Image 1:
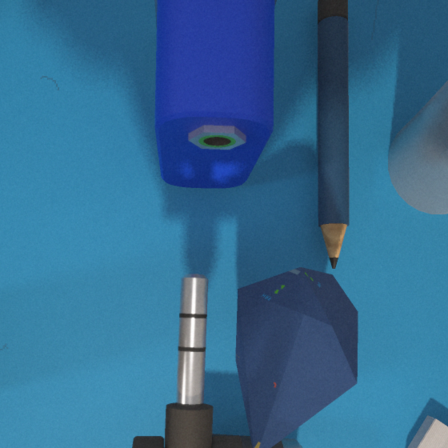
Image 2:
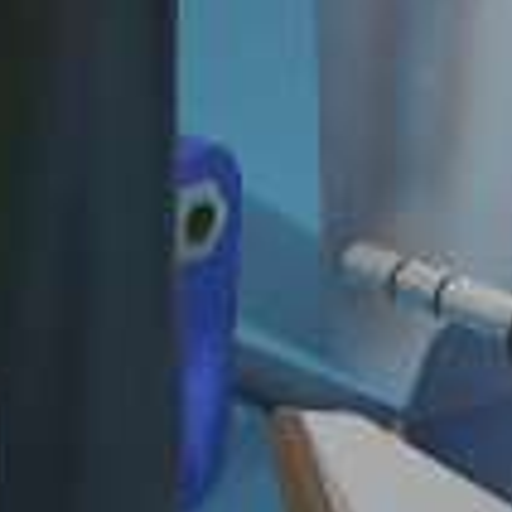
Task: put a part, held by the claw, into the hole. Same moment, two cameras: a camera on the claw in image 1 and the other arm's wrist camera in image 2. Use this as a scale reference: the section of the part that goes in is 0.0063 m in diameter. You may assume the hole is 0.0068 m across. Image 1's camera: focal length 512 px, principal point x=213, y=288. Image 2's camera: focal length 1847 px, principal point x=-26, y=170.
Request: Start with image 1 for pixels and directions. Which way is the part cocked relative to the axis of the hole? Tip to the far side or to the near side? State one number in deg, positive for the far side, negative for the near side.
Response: 1
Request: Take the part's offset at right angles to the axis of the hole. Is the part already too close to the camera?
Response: Yes
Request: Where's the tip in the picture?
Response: x=194, y=274
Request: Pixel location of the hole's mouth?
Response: x=217, y=141
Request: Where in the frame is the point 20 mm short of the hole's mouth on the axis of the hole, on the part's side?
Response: x=215, y=222
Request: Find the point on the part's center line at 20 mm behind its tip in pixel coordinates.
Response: x=191, y=361
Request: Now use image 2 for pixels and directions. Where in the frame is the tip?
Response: x=351, y=261
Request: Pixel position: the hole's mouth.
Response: x=199, y=223
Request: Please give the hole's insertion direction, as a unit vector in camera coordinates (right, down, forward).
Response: [-0.67, -0.27, 0.69]
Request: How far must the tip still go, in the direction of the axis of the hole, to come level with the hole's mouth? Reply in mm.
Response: 33.4 mm
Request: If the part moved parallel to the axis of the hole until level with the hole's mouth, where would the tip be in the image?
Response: x=179, y=198
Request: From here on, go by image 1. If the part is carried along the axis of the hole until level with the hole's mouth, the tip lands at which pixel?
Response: x=197, y=132
